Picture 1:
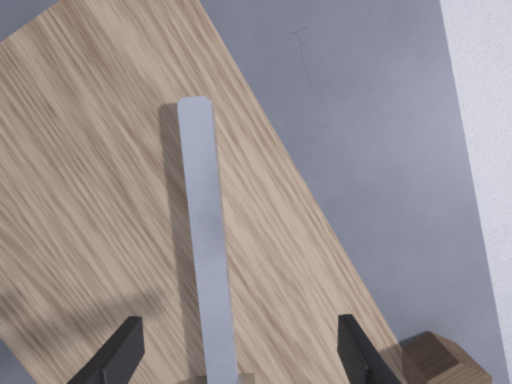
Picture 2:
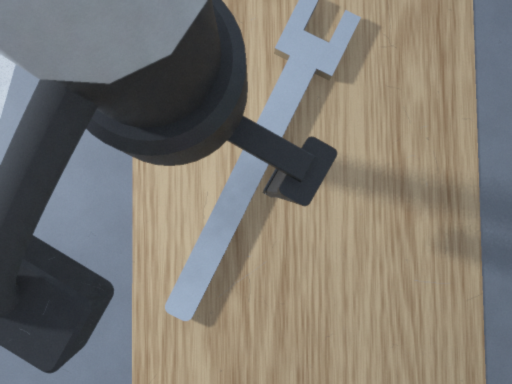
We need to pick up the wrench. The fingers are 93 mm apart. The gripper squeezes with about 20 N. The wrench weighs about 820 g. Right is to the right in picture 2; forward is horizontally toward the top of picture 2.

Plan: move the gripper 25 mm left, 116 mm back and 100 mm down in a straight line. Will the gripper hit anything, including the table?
Yes.
